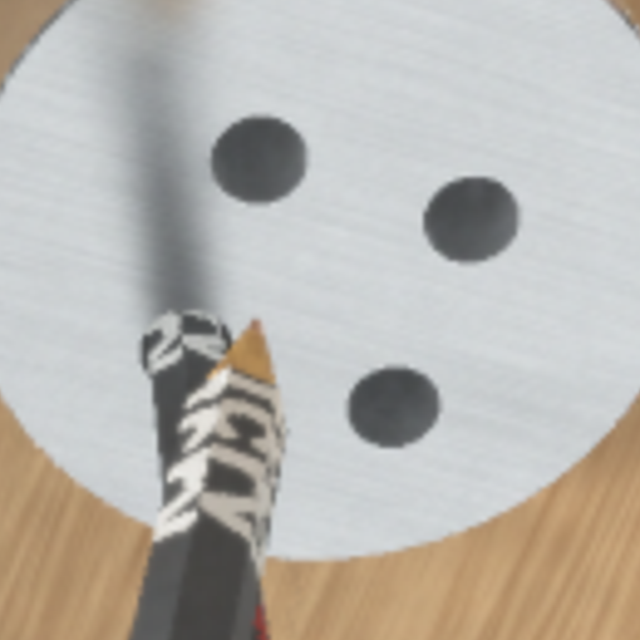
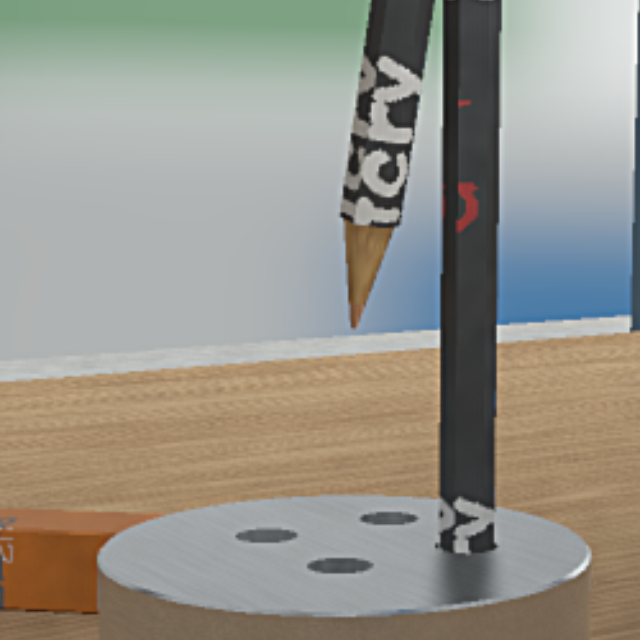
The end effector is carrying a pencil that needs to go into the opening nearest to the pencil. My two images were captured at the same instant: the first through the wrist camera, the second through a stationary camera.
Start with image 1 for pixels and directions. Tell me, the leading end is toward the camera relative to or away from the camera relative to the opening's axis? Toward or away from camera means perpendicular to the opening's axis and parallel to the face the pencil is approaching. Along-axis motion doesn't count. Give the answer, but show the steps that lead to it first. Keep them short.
Image 1: leading end at (256, 322), opening at (259, 160)
Image 2: leading end at (353, 327), opening at (339, 565)
Let g be the gap along the axis, d the offset away from image 1's camera, and s the offset to the right in image 1
s ≈ -2.8 mm
In image 1 it looks 12.6 mm out along the axis: 0.43 g + 0.9 d + 0.01 s = 12.6
In image 2 it looks 30.9 mm out along the axis: 0.97 g + 0.21 d + 0.13 s = 30.9
Solving: g = 32.6 mm, d = -1.5 mm
Final answer: Toward
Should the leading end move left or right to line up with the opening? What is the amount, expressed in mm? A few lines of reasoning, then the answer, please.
Leading end at (256, 322), opening at (259, 160)
Gap along the axis ≈ 32.6 mm
Pushed straight in, it lands at (225, 152)
Its miss has a component of 31.4 px left
Scale that way ≈ 11.05 px/mm
Offset = 31.4 / 11.05 = 2.8 mm
Final answer: Right, 2.8 mm
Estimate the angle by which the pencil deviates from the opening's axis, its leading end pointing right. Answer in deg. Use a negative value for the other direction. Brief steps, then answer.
Leading end at (256, 322)
30 mm back along its center line: (214, 526)
If it were straight, that would be at (294, 526)
The difference has a component of 78.6 px left
At about 14.42 px/mm, that's 78.6 / 14.42 = 5.5 mm
Its rear end leans asin(5.5 / 30) = 11° that way, so its leading end points right
Final answer: 11
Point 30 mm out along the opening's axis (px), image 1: (291, 315)
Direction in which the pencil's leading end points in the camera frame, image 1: [0.18, -0.40, 0.90]
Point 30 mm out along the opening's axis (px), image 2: (340, 344)
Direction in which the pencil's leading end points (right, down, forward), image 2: [-0.17, 0.95, 0.25]
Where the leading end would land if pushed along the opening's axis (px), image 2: (353, 570)
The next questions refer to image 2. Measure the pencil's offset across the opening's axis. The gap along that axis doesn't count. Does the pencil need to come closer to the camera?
No.
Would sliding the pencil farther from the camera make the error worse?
No
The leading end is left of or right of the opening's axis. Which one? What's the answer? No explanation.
Right
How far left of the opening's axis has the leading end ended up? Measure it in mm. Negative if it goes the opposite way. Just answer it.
-1.8
